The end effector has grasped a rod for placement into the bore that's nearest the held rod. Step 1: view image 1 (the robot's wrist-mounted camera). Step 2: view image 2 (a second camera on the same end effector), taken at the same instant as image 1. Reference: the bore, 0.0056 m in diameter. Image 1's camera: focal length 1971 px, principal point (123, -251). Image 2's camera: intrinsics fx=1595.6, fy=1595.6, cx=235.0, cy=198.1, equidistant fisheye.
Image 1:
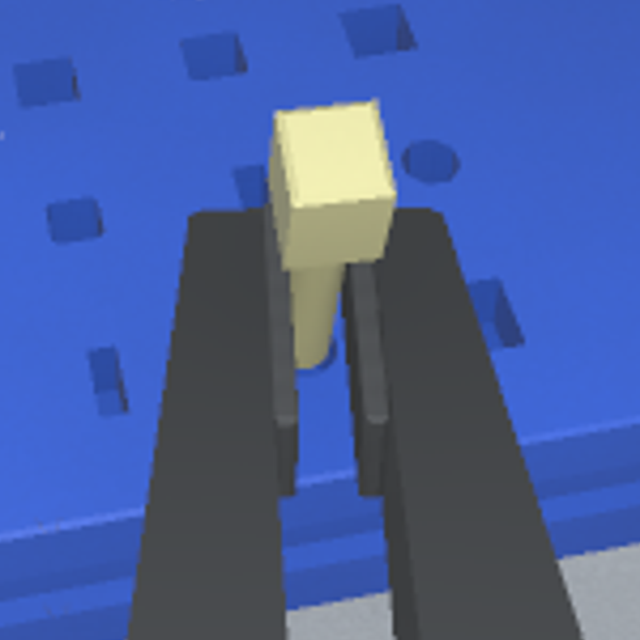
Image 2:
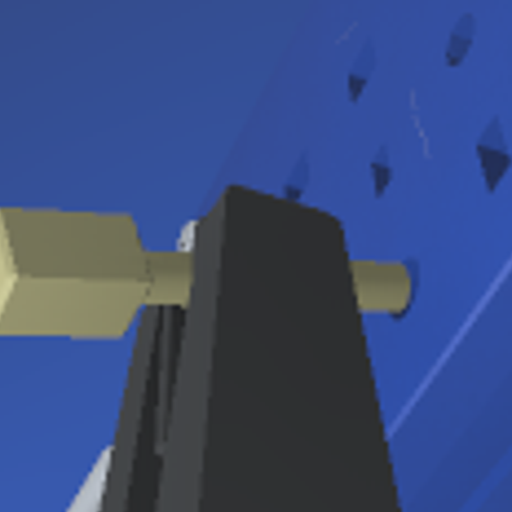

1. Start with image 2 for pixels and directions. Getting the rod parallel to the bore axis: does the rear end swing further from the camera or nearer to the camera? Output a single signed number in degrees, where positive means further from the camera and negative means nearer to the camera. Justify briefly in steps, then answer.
If it were straight, the rod would be seen about 67° from end-on
It's seen about 56° from end-on
Its rear end leans 67 - 56 = 11° nearer to the camera, so its tip points further from the camera
Answer: 11
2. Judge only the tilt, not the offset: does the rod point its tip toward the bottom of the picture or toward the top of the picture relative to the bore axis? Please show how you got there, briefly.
Tip at (396, 287)
30 mm back along its center line: (65, 274)
If it were straight, that would be at (58, 187)
The difference has a component of 79.5 px toward the bottom of the picture
At about 12.96 px/mm, that's 79.5 / 12.96 = 6.1 mm
Its rear end leans asin(6.1 / 30) = 12° that way, so its tip points toward the top of the picture
Answer: Up
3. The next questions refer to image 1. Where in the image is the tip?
(302, 342)
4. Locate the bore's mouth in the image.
(302, 347)
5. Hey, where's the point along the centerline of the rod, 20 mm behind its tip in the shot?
(319, 246)
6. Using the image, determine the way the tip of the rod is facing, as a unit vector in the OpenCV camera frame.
[0.02, 0.59, 0.81]
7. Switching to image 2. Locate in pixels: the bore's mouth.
(403, 288)
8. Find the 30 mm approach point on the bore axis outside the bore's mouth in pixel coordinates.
(67, 188)
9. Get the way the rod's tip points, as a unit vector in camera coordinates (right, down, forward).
[0.88, 0.06, 0.48]
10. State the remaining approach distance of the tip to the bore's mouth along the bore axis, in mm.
0.8 mm
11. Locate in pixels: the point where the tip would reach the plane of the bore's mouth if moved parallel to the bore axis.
(403, 289)
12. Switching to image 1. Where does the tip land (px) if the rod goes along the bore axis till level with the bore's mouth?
(302, 348)
